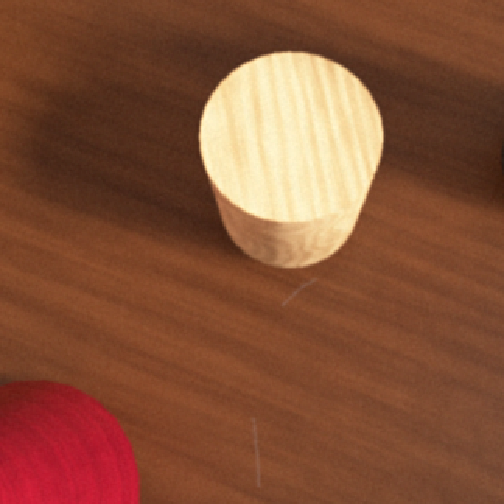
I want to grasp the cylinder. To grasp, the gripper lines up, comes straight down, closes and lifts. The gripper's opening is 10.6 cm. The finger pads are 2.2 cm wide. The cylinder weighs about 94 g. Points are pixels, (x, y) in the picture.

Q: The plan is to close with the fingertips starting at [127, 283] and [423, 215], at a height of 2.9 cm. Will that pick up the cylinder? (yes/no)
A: no
